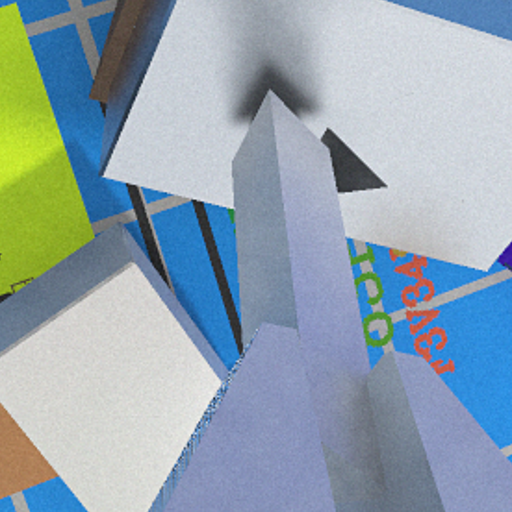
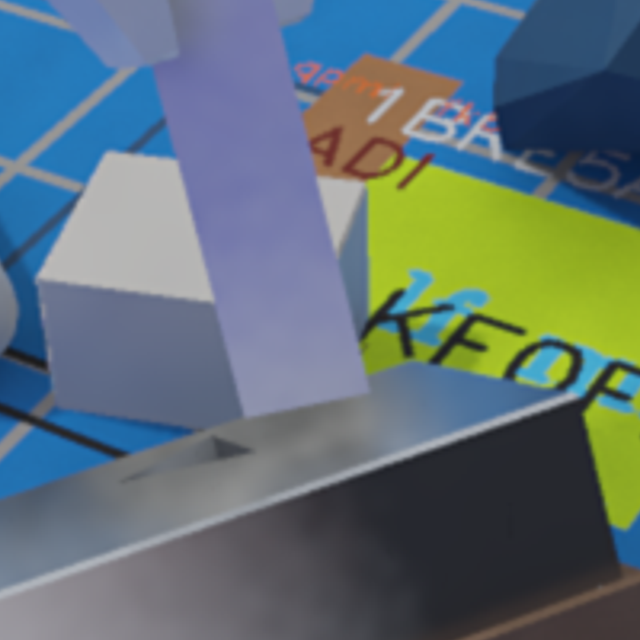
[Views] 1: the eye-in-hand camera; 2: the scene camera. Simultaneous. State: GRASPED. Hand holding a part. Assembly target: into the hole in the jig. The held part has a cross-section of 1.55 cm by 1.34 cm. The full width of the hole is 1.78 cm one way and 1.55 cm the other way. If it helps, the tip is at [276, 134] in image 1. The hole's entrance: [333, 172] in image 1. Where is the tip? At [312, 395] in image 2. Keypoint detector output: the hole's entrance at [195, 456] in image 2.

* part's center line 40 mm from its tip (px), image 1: [303, 347]
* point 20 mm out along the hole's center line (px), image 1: [348, 266]
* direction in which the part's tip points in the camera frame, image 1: [-0.05, -0.59, 0.81]
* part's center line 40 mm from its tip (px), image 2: [229, 67]
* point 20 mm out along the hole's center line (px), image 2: [151, 299]
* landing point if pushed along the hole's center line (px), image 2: [321, 428]
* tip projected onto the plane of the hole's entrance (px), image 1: [275, 116]
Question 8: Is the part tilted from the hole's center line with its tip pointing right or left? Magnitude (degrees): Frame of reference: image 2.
left, 1°
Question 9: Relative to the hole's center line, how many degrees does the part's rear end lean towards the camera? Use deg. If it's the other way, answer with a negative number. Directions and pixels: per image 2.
+2
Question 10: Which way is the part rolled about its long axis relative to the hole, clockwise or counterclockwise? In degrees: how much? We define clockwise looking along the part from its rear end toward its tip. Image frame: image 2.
0°
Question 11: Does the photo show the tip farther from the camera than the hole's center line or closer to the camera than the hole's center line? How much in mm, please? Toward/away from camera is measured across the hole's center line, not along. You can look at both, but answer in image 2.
closer, 3.9 mm
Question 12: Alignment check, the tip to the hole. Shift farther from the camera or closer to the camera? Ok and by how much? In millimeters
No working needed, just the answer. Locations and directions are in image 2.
farther, 3.9 mm
